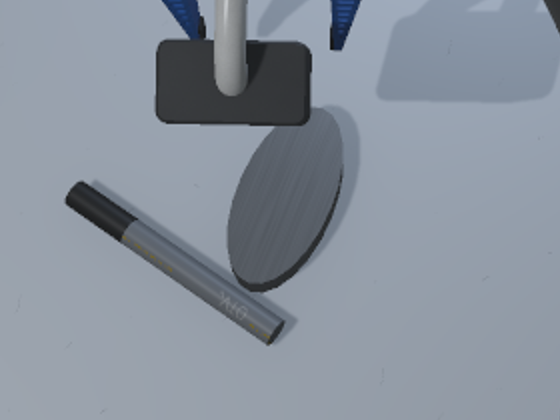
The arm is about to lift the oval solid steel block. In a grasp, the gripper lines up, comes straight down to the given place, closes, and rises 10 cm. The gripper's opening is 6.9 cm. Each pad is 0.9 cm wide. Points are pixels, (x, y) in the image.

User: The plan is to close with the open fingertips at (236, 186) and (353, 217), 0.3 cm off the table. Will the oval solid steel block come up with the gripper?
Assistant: Yes
